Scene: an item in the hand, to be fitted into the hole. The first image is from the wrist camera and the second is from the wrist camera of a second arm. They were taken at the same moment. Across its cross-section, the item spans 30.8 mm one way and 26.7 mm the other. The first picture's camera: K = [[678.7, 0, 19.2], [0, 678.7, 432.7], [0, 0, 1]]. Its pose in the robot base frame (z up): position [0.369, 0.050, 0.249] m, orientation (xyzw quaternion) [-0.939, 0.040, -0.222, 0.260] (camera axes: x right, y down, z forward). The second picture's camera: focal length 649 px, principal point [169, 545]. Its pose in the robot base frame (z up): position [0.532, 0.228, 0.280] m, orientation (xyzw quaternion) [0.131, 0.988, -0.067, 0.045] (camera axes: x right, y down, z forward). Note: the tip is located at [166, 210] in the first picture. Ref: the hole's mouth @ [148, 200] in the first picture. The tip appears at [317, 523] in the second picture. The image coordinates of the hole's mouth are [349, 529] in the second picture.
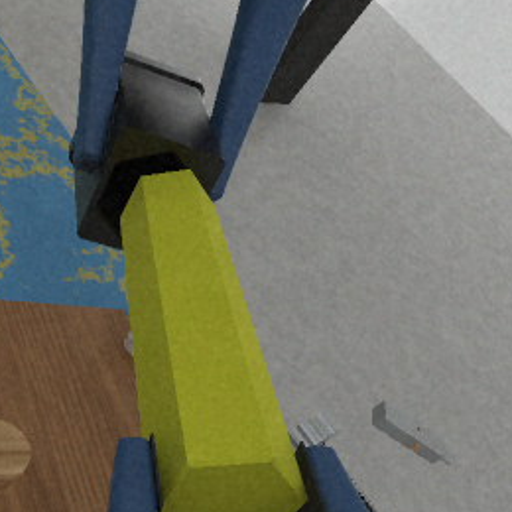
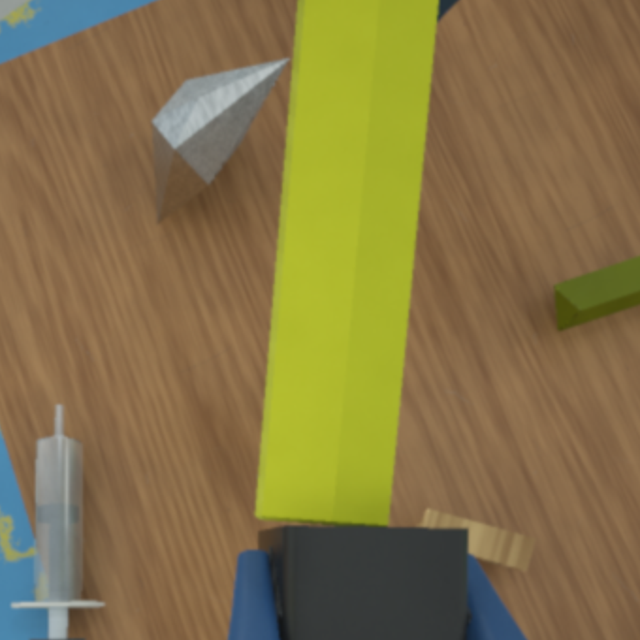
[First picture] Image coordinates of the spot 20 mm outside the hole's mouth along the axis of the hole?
[154, 234]
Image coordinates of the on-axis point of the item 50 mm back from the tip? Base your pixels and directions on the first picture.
[183, 292]
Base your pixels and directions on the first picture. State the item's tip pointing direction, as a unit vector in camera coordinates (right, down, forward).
[0.06, -0.70, 0.72]
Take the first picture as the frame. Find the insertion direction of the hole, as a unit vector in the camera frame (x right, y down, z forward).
[0.02, -0.75, 0.66]
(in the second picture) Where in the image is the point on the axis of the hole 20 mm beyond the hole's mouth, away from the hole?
[350, 440]
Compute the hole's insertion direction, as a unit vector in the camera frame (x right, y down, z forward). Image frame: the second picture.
[-0.02, 1.00, -0.01]
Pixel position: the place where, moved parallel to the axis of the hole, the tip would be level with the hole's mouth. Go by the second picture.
[317, 529]
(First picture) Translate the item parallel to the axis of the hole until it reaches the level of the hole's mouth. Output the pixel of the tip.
[165, 208]
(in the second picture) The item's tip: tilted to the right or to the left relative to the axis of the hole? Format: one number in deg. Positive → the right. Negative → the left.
-4
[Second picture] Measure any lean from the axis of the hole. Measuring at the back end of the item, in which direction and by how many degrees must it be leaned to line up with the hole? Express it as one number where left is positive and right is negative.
+4°
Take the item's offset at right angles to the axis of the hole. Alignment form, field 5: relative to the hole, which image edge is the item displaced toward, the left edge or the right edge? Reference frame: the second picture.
Left edge
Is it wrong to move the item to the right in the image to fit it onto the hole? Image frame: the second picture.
No
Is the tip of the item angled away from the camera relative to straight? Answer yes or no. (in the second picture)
yes
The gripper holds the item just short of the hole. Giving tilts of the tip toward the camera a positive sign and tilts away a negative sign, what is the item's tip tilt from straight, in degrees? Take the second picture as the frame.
-3°
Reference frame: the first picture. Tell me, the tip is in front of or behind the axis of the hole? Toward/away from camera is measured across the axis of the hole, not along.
Behind
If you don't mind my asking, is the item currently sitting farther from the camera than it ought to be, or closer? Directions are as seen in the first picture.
farther
